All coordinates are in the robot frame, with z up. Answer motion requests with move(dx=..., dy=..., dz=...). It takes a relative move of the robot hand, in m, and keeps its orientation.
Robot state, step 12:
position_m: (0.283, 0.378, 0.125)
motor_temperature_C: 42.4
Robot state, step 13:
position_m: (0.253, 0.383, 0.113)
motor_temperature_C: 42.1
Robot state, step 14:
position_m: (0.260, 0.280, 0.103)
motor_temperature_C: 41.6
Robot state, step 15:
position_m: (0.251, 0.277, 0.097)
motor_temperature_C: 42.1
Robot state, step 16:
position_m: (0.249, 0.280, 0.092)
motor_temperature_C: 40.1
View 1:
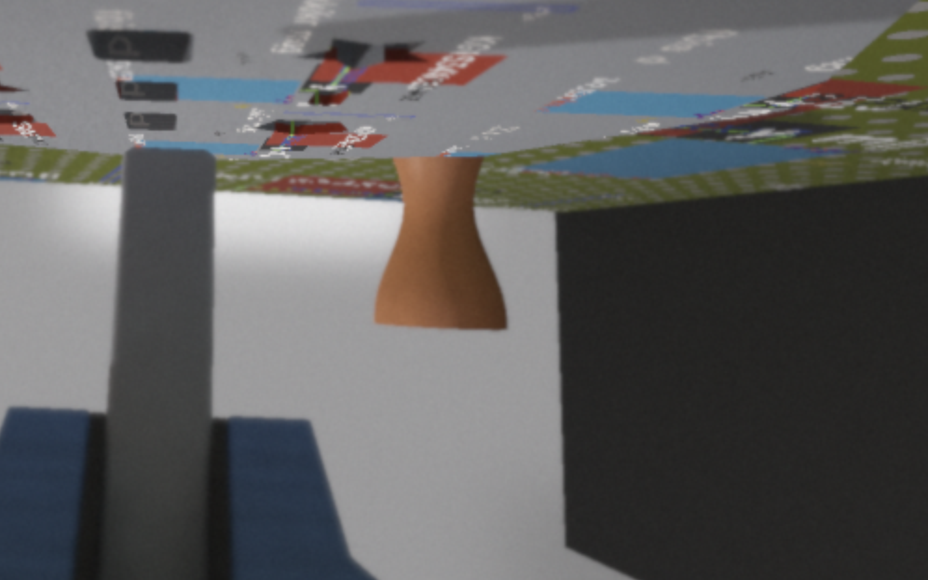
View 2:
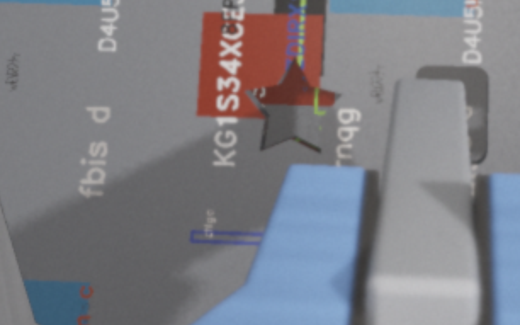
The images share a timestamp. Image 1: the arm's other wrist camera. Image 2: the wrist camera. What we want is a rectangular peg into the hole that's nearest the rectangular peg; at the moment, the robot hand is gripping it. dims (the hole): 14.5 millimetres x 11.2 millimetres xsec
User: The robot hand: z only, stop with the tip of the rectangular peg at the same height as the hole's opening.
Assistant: move(dx=0.000, dy=0.000, dz=-0.013)

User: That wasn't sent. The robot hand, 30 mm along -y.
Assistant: move(dx=0.000, dy=-0.030, dz=0.000)

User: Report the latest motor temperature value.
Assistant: 40.1 C
